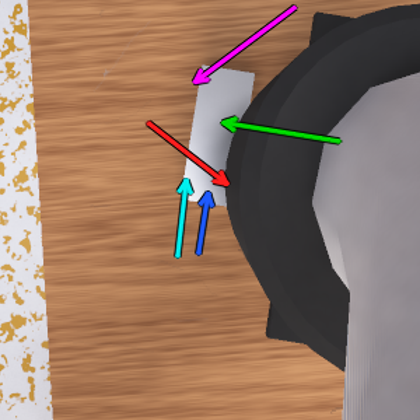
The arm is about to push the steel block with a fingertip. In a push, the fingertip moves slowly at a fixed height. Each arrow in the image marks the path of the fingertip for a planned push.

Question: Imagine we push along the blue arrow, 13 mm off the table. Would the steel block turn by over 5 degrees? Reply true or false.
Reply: false
